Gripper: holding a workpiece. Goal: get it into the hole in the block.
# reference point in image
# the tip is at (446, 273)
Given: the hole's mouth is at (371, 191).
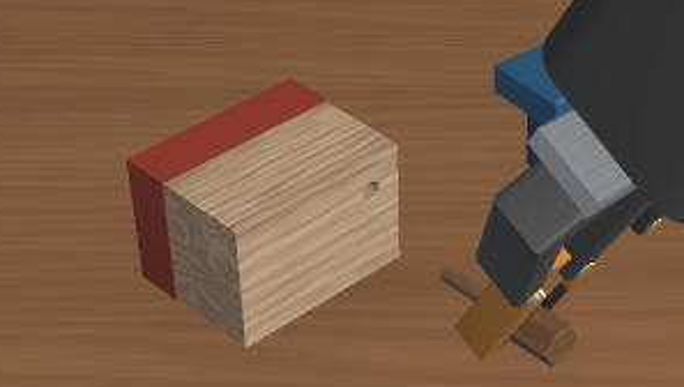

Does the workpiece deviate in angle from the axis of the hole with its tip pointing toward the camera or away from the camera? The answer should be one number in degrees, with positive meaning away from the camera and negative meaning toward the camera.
0
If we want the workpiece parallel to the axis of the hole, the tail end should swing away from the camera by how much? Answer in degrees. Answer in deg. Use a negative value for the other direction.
0
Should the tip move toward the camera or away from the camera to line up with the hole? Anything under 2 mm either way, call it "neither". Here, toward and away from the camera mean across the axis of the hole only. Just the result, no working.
toward
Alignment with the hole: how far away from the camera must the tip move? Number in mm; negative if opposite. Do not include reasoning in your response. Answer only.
-8.3
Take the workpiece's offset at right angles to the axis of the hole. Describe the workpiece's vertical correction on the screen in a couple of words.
Move it up
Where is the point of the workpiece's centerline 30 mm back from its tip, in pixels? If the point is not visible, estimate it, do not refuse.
(536, 330)
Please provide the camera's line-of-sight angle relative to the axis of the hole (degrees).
53 deg
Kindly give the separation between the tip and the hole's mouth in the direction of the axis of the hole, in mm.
26.2 mm
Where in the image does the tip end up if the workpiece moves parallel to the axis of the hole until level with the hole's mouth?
(373, 226)
